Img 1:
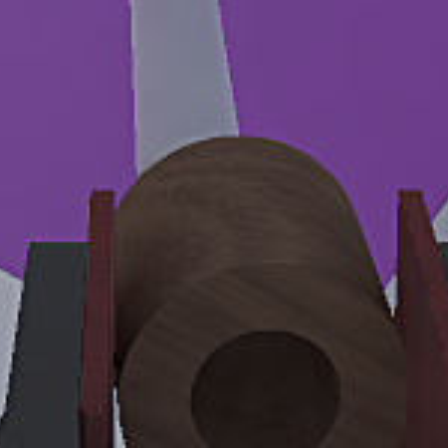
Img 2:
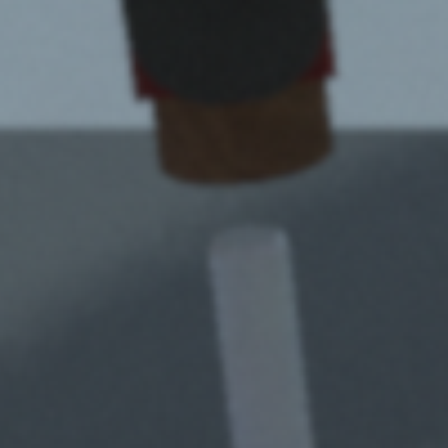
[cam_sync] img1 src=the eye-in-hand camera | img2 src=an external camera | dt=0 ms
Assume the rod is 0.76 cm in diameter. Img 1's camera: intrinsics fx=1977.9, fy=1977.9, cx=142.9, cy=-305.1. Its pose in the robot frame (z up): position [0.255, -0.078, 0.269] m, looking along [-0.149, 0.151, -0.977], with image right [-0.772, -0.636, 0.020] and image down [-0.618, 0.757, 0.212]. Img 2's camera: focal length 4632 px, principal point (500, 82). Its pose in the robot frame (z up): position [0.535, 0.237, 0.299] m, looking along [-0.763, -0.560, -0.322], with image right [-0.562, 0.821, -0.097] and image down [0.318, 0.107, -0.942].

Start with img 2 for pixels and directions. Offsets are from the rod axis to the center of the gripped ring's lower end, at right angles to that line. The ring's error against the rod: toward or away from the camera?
Away

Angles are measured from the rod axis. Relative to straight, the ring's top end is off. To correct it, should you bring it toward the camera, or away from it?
toward

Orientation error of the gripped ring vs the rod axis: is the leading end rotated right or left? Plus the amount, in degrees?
0°

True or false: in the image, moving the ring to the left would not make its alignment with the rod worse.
True

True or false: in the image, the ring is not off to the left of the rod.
True
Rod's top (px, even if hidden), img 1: (192, 192)
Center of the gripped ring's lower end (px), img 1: (233, 253)
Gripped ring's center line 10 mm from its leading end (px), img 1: (250, 333)
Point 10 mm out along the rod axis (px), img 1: (199, 263)
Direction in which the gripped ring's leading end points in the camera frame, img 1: [-0.06, -0.21, 0.98]
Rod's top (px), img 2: (247, 236)
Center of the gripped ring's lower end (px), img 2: (247, 159)
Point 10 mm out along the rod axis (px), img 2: (235, 140)
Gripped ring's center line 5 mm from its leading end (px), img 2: (241, 110)
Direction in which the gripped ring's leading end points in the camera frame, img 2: [0.10, 0.95, 0.28]
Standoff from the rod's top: 7.1 mm
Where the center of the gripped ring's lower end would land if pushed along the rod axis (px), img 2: (255, 227)
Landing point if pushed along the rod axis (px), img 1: (226, 203)
